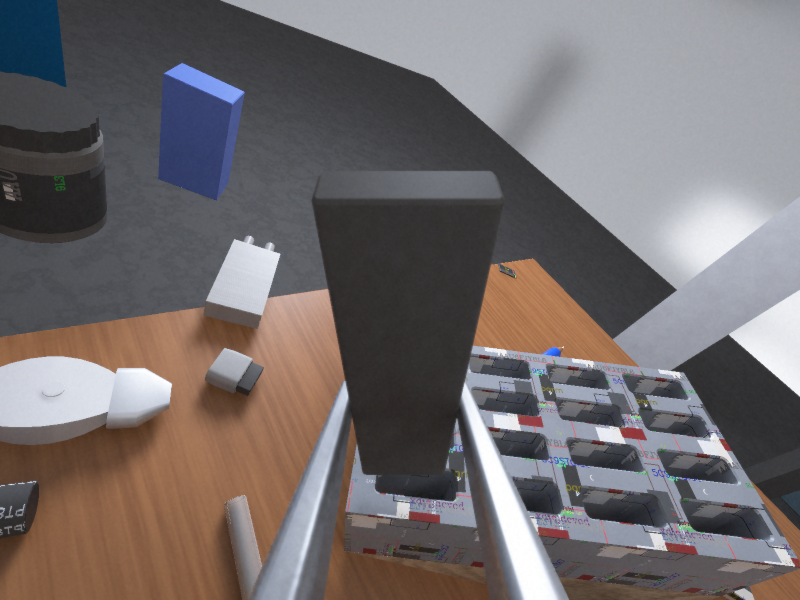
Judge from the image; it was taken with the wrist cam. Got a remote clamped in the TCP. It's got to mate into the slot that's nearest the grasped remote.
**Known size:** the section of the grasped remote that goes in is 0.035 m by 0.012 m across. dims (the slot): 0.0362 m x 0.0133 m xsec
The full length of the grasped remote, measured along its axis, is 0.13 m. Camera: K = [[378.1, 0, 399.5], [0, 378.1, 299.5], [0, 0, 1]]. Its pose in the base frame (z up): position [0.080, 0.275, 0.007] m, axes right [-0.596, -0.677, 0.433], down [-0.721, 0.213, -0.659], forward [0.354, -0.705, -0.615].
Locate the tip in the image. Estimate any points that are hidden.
(403, 461)
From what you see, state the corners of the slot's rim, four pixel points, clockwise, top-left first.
(377, 461), (455, 471), (456, 501), (374, 491)
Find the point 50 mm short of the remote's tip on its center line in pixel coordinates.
(404, 401)
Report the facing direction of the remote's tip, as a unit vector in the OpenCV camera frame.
[0.00, 0.70, 0.71]
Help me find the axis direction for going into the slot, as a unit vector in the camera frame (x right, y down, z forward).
[-0.11, 0.75, 0.66]
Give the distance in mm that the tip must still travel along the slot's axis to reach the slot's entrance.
12.4 mm
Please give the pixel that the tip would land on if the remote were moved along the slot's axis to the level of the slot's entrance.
(400, 473)
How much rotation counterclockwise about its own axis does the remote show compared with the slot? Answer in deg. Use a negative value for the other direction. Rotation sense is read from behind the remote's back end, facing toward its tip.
5
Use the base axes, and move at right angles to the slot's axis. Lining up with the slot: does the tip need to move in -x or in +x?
-x
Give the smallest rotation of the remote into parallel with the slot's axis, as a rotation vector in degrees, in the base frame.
[7, -1, -1]
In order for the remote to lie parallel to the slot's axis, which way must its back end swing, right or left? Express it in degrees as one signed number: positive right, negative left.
5
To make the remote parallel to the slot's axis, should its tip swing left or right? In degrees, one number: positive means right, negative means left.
-5
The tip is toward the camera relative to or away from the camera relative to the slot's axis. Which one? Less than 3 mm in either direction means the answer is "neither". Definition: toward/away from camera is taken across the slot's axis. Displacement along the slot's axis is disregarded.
neither
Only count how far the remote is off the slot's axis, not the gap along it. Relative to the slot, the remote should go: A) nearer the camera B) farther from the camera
A
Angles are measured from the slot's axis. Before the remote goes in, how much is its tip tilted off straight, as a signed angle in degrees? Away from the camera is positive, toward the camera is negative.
+6°
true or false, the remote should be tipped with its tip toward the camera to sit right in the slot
true
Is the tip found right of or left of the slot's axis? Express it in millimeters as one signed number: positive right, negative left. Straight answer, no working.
-7.7
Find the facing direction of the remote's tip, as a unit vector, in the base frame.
[-0.25, -0.35, -0.90]
